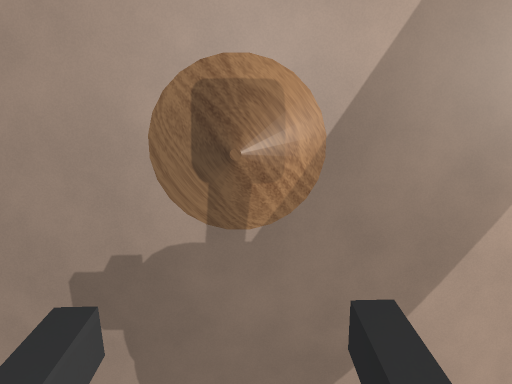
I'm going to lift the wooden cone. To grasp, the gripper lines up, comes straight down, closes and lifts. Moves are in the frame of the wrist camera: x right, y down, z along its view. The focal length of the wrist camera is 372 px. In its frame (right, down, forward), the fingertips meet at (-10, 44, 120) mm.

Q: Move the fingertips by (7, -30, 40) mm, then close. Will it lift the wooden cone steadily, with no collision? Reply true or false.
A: false

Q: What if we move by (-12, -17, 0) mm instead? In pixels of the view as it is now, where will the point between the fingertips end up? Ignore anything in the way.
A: (189, 274)

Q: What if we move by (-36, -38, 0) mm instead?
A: (115, 211)
